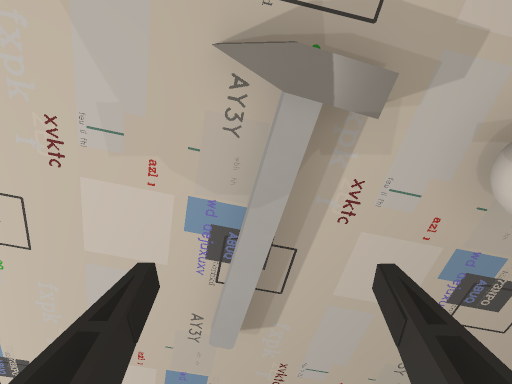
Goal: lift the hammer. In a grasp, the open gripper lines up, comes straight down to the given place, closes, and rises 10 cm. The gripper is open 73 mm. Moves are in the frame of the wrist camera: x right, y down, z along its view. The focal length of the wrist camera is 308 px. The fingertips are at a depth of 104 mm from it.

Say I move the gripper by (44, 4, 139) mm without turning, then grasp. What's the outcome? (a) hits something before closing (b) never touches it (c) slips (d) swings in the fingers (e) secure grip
a

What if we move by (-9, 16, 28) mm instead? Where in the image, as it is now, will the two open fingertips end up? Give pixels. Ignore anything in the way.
(157, 294) and (326, 295)

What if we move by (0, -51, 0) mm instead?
(157, 124) and (374, 123)
